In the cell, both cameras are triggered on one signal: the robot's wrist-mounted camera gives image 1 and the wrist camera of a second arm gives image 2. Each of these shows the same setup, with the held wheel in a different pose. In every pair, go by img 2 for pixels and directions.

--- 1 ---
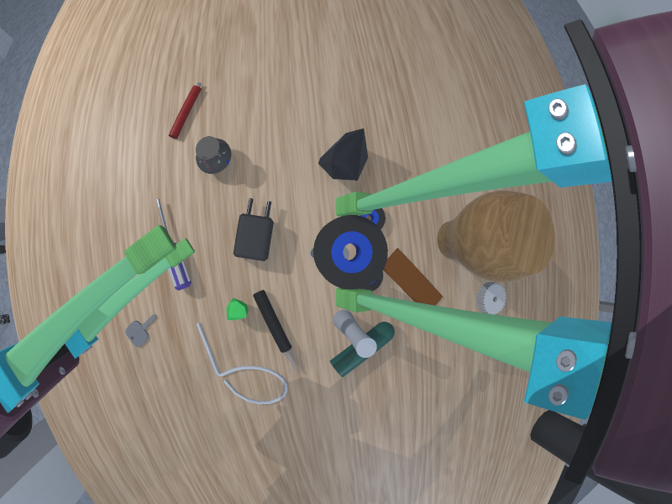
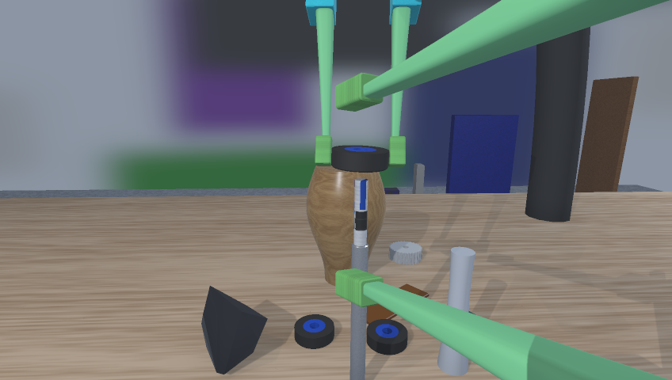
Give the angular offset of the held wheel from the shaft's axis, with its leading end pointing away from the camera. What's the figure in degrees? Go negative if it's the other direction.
1
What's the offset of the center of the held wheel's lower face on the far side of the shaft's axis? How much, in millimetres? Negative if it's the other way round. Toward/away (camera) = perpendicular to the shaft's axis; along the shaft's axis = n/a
2
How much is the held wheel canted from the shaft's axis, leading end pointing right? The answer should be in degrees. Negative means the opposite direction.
-2
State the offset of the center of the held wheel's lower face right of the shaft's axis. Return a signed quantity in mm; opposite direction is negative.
-1
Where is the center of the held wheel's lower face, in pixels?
[359, 166]

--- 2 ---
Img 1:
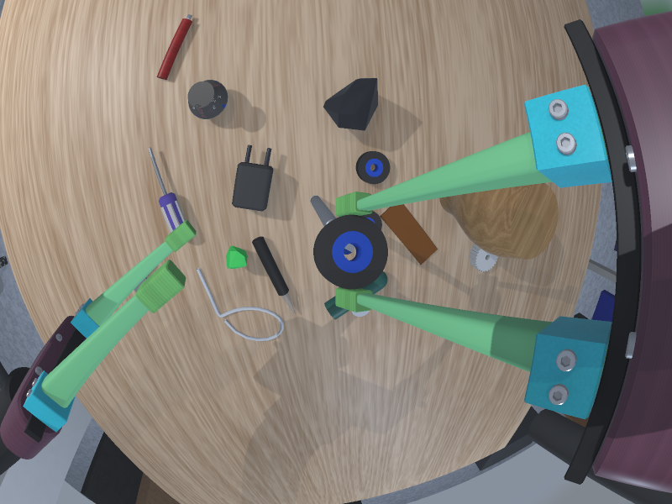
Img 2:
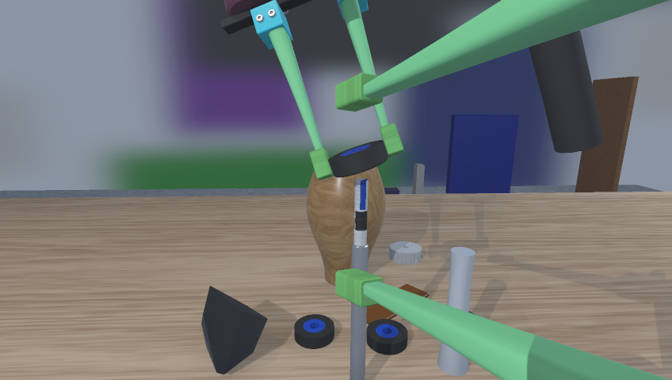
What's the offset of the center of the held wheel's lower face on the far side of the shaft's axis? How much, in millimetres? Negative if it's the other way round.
-1
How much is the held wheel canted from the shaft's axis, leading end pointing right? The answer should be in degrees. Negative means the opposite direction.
20
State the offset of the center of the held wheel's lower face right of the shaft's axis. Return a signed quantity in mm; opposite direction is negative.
0
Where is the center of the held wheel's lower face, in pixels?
[361, 167]
